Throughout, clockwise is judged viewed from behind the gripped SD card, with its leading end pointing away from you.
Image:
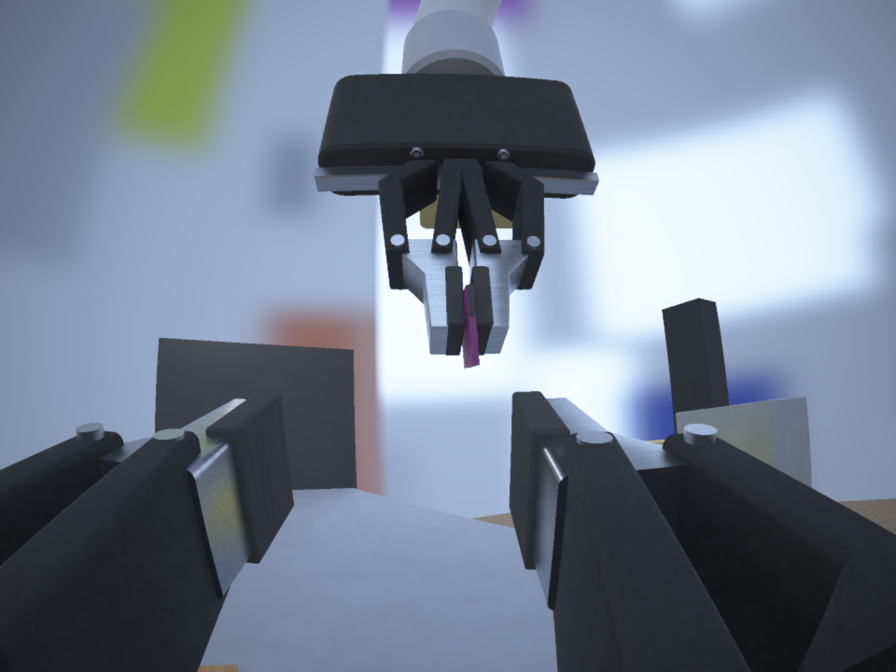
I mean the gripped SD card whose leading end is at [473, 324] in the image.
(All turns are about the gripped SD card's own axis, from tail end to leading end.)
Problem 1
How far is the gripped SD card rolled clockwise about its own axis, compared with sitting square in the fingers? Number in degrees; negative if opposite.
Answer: 4.0
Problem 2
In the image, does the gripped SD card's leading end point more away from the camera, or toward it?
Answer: Toward
